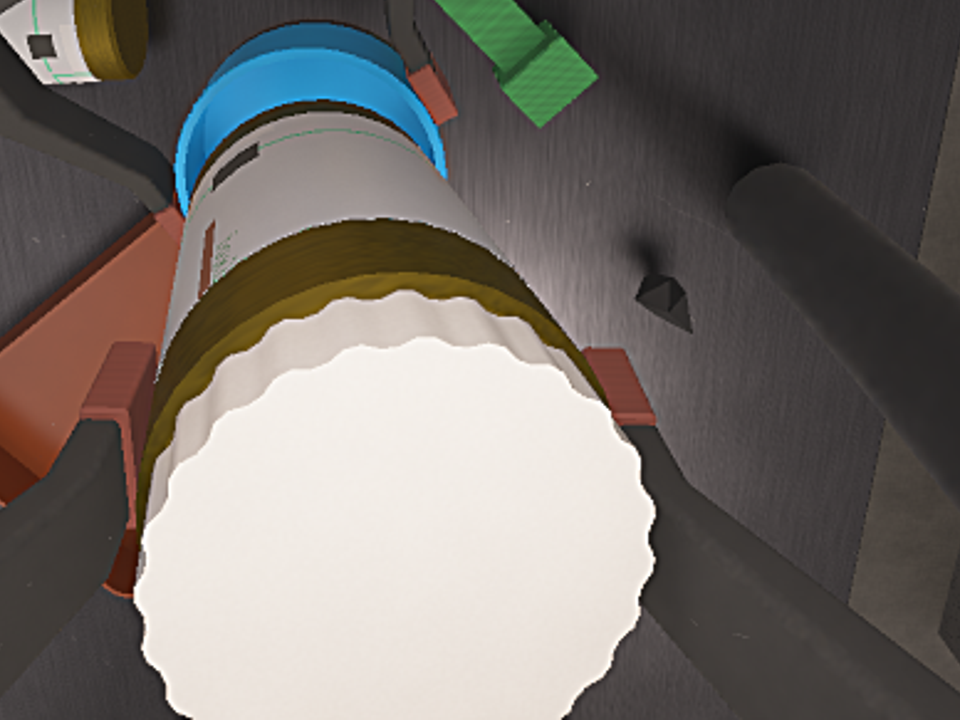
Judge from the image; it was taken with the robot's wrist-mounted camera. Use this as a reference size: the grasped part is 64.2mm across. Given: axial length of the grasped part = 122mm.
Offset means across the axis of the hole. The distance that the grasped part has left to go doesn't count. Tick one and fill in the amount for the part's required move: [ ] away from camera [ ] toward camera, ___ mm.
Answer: Toward camera, 2.2 mm
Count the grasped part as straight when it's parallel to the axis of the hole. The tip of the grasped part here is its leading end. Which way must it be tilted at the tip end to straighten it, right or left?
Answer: right
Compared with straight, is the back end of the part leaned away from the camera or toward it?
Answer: Toward the camera
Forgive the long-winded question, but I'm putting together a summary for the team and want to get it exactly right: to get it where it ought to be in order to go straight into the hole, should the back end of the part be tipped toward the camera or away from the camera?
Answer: Away
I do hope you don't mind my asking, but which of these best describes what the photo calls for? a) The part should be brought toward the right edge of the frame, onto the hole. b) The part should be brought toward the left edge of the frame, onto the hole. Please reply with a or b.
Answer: b
